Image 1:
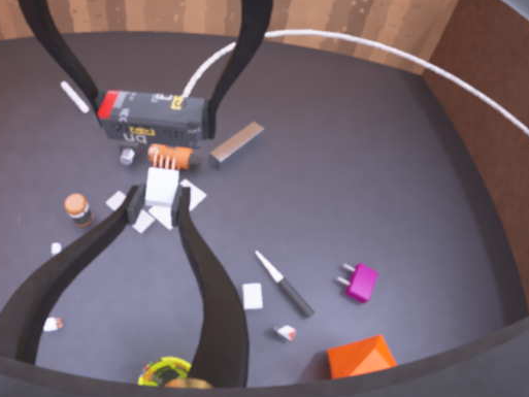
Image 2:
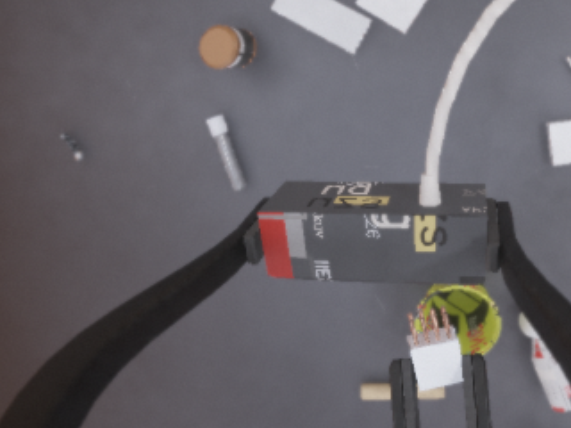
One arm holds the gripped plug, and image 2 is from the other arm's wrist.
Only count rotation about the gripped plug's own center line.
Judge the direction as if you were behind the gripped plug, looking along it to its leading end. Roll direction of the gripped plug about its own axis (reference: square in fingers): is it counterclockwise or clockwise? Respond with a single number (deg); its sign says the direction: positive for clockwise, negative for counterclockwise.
14
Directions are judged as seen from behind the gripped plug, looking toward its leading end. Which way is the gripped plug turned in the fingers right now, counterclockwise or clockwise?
Clockwise
